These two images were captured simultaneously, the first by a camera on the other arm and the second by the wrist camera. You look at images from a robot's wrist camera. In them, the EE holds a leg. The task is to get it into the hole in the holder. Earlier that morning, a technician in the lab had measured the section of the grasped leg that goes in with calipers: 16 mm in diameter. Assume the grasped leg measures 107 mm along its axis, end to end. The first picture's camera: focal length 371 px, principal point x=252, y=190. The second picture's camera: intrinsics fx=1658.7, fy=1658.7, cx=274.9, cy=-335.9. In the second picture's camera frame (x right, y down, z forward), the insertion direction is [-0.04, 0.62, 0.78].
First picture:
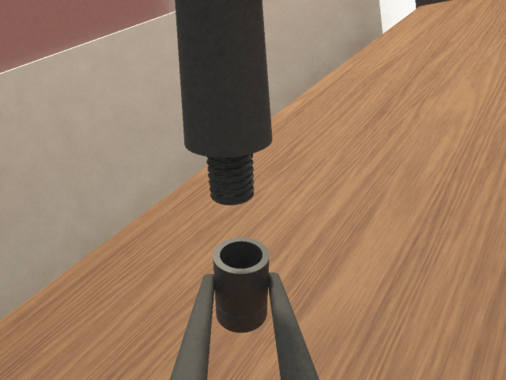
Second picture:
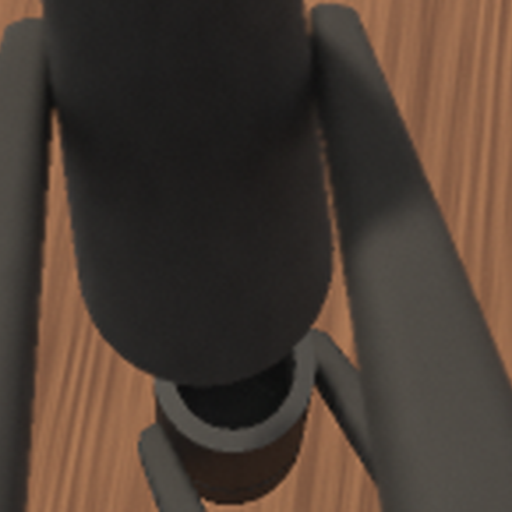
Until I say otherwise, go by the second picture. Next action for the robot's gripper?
Swing the leg's back end 2.7° to the right, pivoting on its leading end. Move the leg 3.0 mm to the right and 0.7 mm away from the viewer. Then guide it straight in.
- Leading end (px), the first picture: x=232, y=194
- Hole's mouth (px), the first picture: x=241, y=254
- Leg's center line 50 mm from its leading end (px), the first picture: x=221, y=44
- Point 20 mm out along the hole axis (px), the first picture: x=240, y=210
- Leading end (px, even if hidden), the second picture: x=213, y=307
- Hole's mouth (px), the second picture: x=234, y=364
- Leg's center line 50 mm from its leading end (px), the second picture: x=192, y=150
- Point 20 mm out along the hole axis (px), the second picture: x=236, y=317
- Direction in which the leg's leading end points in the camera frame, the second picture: [0.01, 0.61, 0.79]
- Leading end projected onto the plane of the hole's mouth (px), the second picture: x=211, y=368
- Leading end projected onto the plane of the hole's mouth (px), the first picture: x=233, y=252

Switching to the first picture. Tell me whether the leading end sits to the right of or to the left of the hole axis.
Left

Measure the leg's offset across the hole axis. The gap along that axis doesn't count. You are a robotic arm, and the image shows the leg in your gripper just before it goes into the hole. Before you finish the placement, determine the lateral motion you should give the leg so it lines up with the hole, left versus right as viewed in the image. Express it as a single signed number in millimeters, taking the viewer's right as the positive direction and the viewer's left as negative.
+2.9 mm

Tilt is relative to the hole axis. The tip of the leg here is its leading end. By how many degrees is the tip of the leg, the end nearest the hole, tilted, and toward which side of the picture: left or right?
2.5° to the right
